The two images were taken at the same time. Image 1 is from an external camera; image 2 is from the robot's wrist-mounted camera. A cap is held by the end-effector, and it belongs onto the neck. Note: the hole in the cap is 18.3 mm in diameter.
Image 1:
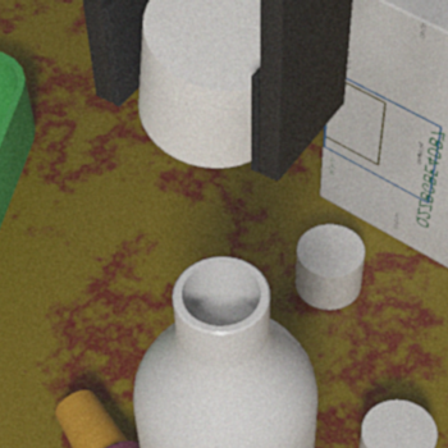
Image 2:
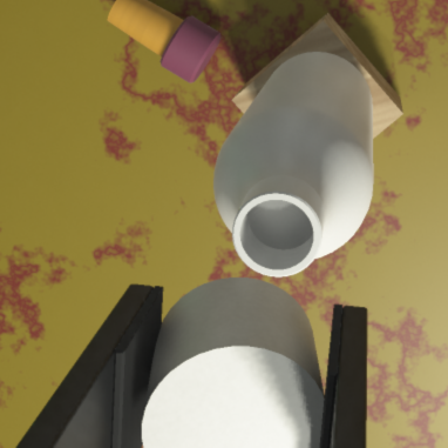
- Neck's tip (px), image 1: (221, 293)
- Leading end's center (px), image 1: (211, 109)
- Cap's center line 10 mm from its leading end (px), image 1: (217, 66)
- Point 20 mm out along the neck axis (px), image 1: (218, 223)
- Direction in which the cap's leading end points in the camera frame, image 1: [-0.13, 0.48, 0.87]
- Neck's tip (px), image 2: (276, 235)
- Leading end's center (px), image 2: (235, 348)
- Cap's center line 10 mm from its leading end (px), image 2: (236, 389)
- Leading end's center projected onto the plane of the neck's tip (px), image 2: (273, 232)
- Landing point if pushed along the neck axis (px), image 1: (219, 290)
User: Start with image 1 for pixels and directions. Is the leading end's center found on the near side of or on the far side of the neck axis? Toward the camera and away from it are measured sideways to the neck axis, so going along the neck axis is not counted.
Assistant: Far side
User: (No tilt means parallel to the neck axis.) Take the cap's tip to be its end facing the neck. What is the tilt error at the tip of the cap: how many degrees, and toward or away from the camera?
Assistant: 7° away from the camera
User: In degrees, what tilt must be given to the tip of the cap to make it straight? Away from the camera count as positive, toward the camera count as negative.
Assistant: -7°
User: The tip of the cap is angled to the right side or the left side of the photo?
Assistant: It is angled to the left side.
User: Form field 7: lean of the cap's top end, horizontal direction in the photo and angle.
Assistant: Right, 7°
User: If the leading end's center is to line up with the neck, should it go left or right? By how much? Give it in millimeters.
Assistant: 0 mm
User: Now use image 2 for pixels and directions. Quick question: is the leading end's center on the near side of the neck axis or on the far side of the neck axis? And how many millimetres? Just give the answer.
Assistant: 0 mm
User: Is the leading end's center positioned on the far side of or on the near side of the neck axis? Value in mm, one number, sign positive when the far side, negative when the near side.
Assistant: 0
